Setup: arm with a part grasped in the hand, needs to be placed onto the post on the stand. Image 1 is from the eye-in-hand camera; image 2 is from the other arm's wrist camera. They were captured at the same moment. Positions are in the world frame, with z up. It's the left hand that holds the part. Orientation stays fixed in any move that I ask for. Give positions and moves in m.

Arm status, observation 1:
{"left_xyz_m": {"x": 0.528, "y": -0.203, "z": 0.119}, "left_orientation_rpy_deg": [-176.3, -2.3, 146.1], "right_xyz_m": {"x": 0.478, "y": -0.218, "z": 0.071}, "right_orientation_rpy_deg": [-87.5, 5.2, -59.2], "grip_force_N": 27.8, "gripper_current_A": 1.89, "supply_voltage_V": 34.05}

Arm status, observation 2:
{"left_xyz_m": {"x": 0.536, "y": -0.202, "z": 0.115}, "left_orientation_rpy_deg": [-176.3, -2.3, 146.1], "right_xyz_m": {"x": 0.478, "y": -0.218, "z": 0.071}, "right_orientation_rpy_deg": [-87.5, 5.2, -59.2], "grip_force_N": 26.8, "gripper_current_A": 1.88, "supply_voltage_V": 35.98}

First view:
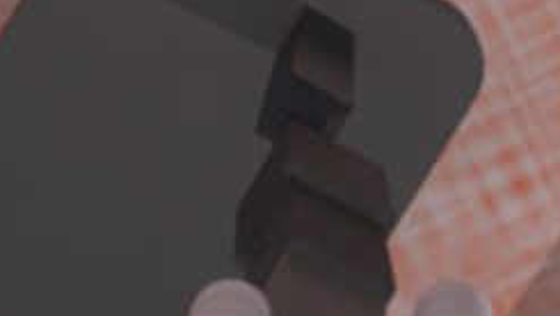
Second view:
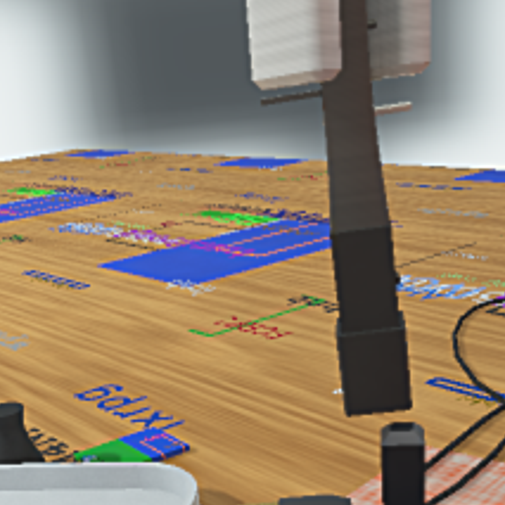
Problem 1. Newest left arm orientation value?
[-176.3, -2.3, 146.1]
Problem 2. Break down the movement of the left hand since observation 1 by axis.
{"x": 0.008, "y": 0.001, "z": -0.004}
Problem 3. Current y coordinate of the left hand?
-0.202 m
